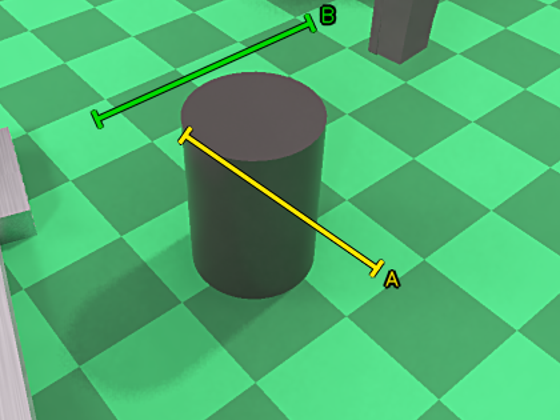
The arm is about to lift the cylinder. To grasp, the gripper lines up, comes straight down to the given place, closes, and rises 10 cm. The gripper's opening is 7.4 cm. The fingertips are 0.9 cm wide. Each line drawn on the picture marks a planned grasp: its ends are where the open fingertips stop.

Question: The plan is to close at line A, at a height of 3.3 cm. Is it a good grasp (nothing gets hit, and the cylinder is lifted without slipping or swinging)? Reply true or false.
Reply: true
